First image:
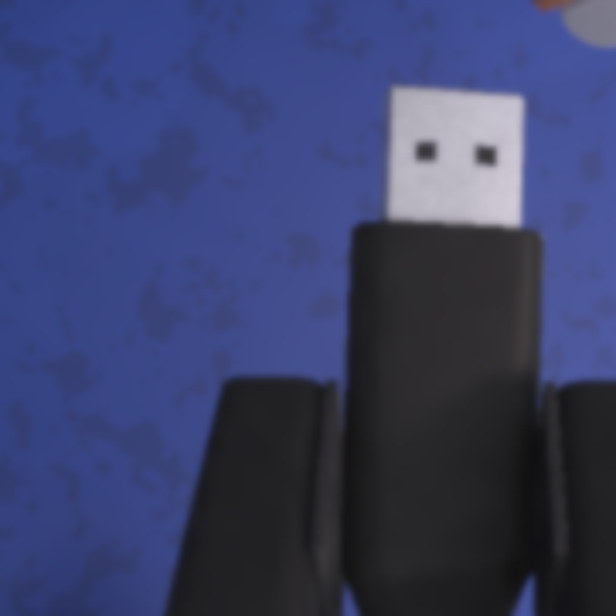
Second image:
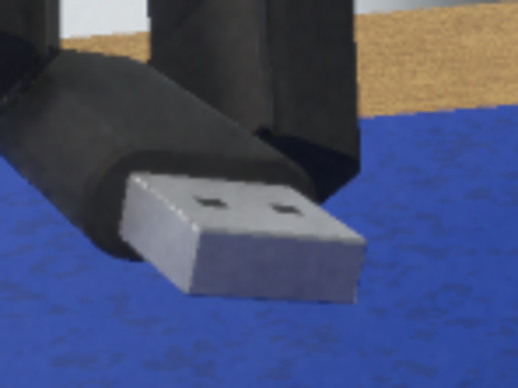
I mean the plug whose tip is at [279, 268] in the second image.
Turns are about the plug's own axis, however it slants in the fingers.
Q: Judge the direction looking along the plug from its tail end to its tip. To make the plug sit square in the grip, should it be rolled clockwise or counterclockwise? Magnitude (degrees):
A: Counterclockwise, 12.2 deg

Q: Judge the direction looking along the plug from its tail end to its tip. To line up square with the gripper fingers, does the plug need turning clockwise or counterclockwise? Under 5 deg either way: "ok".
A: Counterclockwise
